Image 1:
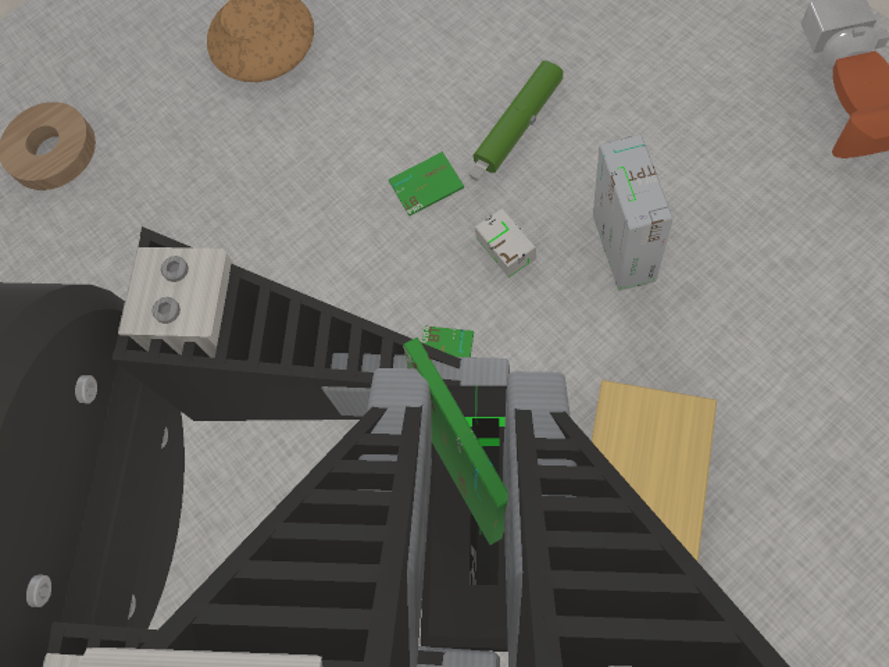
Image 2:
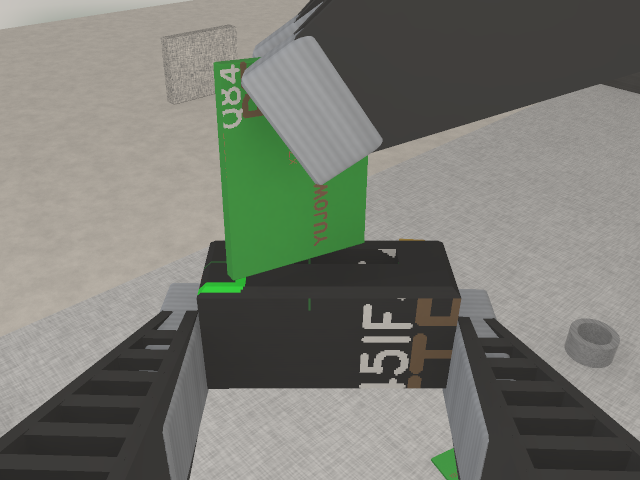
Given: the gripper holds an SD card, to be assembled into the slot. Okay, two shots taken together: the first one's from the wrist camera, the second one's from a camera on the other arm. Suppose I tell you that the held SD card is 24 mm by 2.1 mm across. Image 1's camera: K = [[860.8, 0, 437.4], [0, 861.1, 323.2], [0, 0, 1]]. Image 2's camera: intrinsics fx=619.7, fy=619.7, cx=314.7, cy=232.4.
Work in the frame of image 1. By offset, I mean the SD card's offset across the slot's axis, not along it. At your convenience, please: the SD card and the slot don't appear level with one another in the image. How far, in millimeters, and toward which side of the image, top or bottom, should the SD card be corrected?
Toward the bottom, 3.5 mm
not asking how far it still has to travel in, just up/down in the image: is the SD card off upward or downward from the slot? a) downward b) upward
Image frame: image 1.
b
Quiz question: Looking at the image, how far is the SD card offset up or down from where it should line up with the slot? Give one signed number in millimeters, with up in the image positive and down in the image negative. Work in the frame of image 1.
+3.5 mm
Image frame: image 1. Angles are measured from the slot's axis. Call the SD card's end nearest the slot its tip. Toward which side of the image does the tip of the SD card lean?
Left
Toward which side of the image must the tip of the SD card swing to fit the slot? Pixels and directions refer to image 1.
Right
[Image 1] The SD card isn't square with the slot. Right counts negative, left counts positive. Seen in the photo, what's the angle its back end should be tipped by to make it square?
6°
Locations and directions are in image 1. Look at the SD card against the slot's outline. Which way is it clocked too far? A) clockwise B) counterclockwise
B
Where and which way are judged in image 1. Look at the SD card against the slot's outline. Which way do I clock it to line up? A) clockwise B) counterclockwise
A
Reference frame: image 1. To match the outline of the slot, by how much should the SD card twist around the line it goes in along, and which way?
Clockwise, 31°.
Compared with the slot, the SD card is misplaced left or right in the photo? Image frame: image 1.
Left
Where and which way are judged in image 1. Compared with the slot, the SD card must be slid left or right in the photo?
Right
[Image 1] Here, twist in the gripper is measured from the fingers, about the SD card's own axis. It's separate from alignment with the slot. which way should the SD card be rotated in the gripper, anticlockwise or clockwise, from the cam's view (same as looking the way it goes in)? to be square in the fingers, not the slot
clockwise
